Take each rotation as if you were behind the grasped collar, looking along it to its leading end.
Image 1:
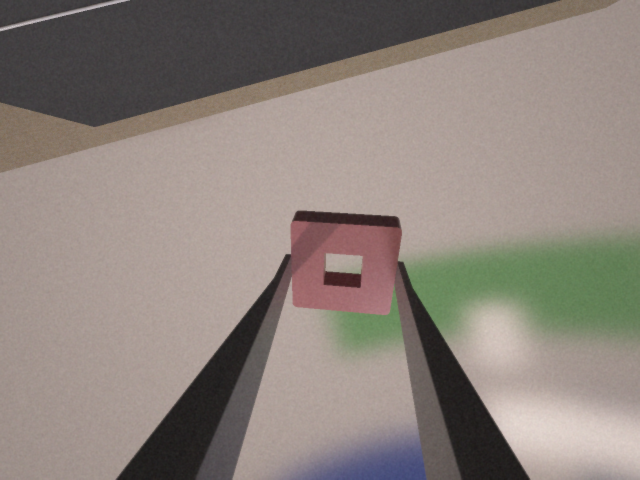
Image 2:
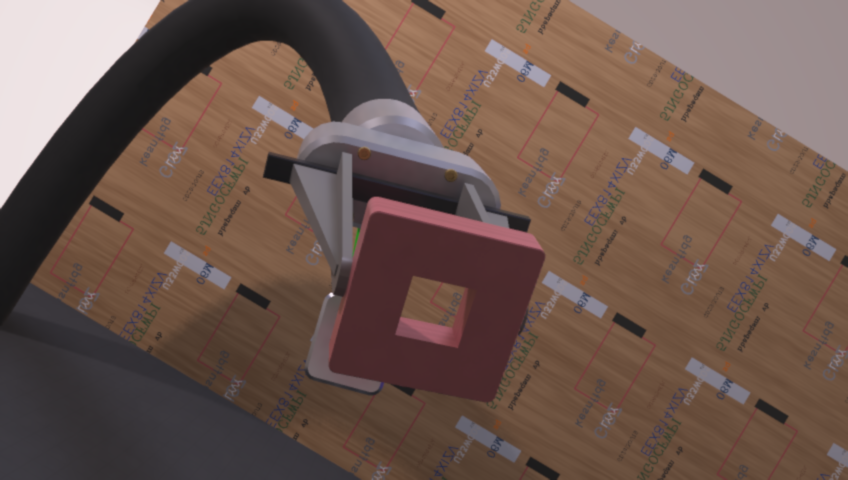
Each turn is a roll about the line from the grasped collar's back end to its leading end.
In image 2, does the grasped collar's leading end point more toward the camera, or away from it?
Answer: Toward
